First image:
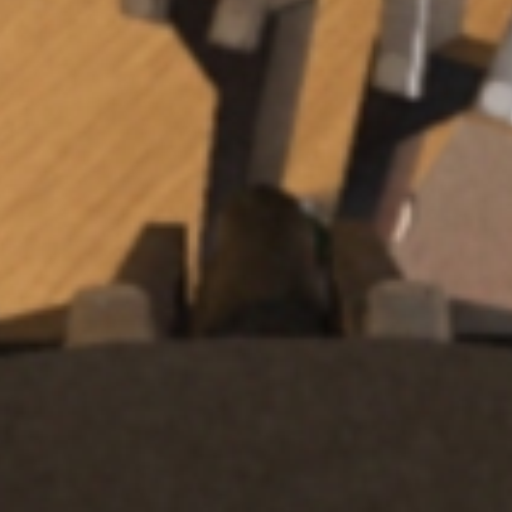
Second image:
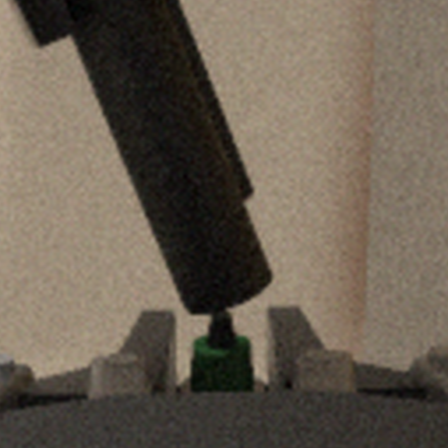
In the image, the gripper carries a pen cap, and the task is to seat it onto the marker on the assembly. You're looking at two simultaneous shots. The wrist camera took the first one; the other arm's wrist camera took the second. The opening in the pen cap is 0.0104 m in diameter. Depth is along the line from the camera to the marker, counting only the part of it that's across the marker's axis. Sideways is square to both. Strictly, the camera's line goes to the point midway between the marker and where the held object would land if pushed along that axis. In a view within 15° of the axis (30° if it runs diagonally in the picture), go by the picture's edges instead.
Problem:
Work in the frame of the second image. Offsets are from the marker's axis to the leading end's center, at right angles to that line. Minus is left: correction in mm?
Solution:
-1 mm
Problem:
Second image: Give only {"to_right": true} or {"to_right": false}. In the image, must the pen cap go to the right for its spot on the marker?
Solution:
{"to_right": false}
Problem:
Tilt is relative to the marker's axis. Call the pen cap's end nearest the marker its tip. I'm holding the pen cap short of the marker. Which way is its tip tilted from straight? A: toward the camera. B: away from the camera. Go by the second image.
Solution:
A
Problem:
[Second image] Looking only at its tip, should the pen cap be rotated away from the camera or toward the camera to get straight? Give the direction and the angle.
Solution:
Away from the camera, 2.2°
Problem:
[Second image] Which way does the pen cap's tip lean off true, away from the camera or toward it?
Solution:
Toward
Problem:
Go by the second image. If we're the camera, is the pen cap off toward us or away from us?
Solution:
toward us
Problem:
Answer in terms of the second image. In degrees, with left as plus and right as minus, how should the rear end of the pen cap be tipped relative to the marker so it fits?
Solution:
-20.0°
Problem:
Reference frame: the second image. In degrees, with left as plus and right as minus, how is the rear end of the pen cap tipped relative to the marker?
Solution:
+20.0°
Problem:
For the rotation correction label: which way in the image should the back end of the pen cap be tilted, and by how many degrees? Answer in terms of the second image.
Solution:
Right, 20.0°
